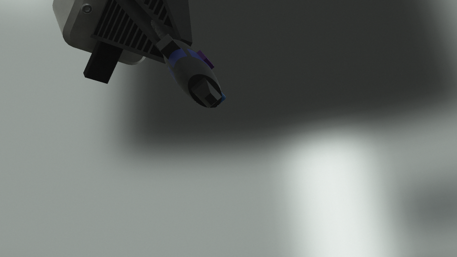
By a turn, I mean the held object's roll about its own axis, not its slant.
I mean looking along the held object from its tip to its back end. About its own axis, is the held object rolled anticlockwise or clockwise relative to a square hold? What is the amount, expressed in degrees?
25 degrees clockwise
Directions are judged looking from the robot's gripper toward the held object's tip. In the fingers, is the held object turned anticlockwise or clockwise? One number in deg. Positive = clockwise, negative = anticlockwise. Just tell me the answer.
-25
